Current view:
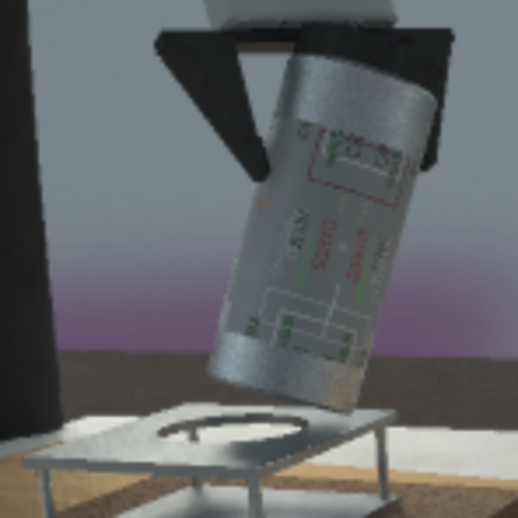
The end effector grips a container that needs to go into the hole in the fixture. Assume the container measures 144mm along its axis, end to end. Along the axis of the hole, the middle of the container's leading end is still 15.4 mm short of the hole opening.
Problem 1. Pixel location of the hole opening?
(233, 427)
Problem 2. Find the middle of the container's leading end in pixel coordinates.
(279, 396)
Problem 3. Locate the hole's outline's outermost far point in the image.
(233, 414)
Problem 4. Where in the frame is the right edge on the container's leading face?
(347, 415)
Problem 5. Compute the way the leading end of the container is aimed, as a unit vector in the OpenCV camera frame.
[-0.27, 0.96, 0.10]
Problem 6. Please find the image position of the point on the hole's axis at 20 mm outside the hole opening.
(229, 380)
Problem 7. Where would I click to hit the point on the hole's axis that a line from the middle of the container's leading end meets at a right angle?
(230, 391)
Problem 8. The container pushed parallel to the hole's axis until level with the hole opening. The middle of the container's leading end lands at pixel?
(282, 433)
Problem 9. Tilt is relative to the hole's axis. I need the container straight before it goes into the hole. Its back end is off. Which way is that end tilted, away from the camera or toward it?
Away from the camera.
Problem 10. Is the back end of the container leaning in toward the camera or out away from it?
away
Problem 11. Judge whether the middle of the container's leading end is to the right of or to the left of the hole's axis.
right
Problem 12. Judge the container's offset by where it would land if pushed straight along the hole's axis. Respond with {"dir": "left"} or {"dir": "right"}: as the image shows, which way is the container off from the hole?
{"dir": "right"}
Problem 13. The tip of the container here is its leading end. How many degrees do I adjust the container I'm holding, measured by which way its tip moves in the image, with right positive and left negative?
19°
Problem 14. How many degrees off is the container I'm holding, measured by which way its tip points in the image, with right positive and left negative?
-19°
